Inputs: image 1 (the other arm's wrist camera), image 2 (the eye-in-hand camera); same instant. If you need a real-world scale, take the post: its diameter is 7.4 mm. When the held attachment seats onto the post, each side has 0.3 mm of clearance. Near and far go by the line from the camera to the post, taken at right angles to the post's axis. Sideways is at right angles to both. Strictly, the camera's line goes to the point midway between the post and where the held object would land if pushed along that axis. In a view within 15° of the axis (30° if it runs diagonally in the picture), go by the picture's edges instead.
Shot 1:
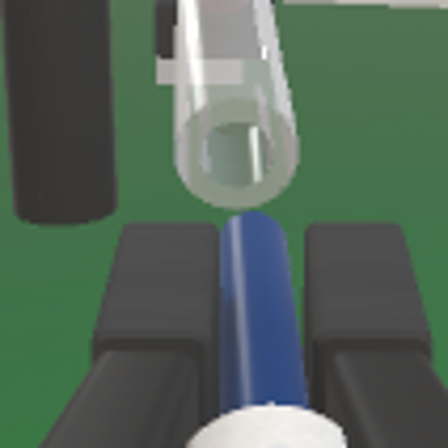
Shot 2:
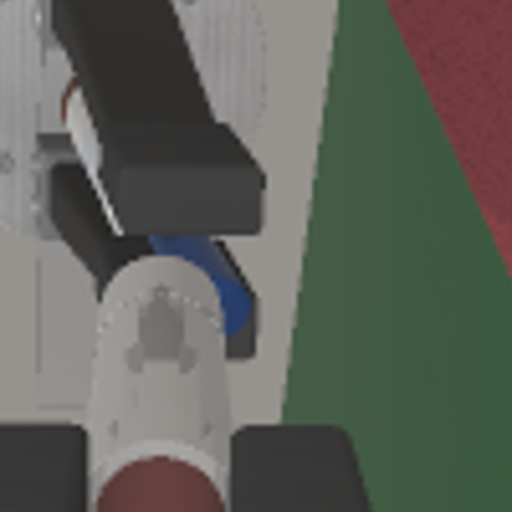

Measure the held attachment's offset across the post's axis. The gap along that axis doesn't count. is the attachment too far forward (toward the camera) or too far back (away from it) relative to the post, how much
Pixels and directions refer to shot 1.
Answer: too far forward, 8.1 mm
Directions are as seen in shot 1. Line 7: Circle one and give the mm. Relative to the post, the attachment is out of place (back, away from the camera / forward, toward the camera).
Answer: Forward, toward the camera, 8.1 mm
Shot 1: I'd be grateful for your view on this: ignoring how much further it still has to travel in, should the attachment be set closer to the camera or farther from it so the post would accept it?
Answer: farther
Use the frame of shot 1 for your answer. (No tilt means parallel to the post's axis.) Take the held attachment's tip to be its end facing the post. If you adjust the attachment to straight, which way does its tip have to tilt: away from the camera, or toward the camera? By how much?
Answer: Toward the camera, 8 degrees
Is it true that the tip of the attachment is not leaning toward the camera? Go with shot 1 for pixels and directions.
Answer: Yes
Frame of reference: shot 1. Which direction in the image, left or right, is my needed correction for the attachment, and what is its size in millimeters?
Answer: Right, 1.0 mm
